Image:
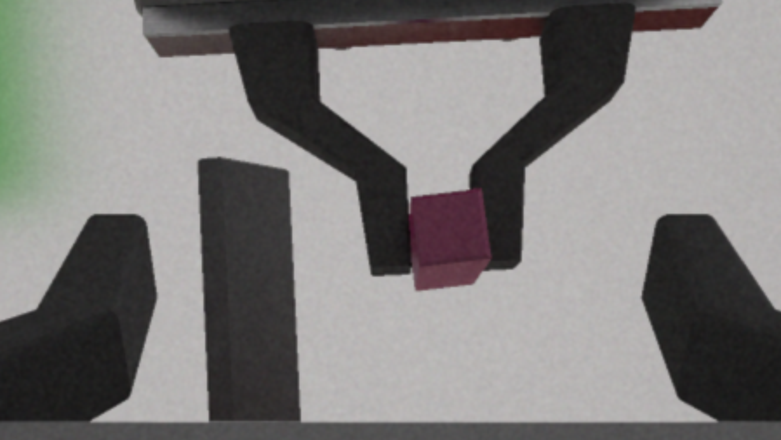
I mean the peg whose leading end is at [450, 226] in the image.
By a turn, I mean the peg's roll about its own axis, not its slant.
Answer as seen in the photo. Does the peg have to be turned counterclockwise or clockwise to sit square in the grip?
Clockwise

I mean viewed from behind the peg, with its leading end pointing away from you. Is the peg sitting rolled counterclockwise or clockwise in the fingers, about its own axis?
Clockwise
